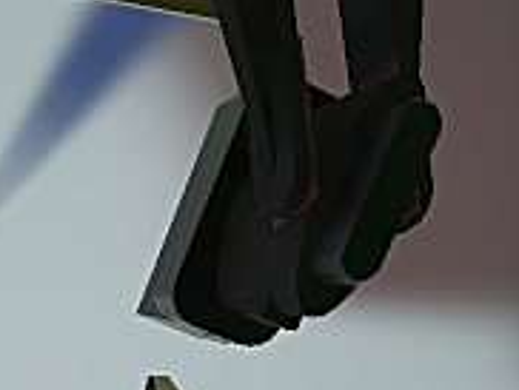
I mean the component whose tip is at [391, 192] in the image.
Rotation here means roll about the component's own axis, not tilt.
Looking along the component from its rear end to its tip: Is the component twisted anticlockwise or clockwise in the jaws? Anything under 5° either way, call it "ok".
anticlockwise
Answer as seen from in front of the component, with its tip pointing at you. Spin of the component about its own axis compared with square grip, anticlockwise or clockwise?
clockwise
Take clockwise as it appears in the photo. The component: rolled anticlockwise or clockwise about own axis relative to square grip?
clockwise
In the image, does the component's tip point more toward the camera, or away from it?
toward
